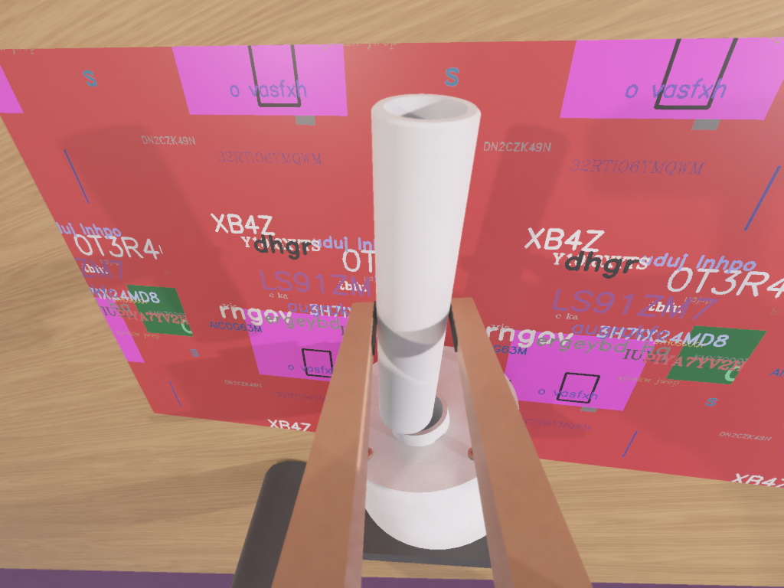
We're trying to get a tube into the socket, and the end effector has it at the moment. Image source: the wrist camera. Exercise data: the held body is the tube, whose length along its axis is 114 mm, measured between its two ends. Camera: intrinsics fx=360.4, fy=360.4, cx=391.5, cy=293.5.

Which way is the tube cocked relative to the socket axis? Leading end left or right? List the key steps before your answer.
Leading end at (405, 408)
50 mm back along its center line: (411, 325)
If it were straight, that would be at (380, 307)
The difference has a component of 26.0 px right
At about 3.01 px/mm, that's 26.0 / 3.01 = 8.6 mm
Its tail end leans asin(8.6 / 50) = 10° that way, so its leading end points left
=> Left

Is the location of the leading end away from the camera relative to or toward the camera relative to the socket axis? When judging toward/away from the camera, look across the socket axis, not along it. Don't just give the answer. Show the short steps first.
Leading end at (405, 408), socket at (417, 410)
Gap along the axis ≈ 9.3 mm
Pushed straight in, it lands at (409, 423)
Its miss has a component of 11.2 px toward the camera
Scale that way ≈ 1.83 px/mm
Offset = 11.2 / 1.83 = 6.1 mm
=> Toward

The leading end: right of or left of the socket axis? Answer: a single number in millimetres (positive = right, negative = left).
-4.6

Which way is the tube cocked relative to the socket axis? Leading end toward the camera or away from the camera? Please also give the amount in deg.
Away, 13°

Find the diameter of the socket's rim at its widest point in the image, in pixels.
51 px

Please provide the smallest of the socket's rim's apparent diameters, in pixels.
40 px

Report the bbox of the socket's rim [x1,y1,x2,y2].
[392, 391, 442, 431]

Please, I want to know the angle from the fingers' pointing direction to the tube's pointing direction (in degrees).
85°

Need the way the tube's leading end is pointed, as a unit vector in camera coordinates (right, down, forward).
[-0.01, 0.75, 0.67]
